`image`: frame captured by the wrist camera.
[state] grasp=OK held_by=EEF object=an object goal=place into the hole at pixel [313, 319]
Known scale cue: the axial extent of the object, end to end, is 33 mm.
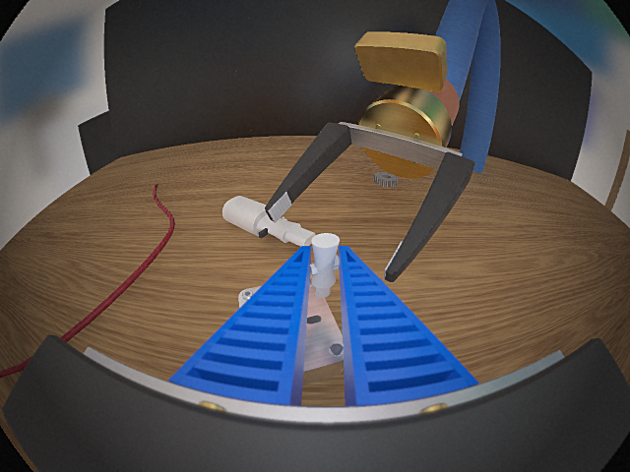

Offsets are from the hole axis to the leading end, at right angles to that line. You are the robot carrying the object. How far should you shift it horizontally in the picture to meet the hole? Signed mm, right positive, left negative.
-4 mm
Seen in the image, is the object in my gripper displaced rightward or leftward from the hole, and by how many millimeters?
Rightward, 4 mm
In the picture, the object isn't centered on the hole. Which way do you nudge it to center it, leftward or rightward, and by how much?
Leftward, 4 mm
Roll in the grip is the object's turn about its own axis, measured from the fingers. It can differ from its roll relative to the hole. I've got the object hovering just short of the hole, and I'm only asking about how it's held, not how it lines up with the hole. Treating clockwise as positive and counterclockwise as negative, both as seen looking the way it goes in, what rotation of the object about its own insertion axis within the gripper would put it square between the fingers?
19.4°
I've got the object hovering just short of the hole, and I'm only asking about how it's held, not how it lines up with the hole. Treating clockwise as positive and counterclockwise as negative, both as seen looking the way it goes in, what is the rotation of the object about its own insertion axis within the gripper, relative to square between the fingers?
-19.4°
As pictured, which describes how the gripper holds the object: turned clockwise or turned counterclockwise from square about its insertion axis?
It's held turned counterclockwise from square.
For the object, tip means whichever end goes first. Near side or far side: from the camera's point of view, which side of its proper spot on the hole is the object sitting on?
Far side
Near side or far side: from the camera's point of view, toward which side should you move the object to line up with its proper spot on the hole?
Near side
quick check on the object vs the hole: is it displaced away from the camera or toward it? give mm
away from the camera, 6 mm
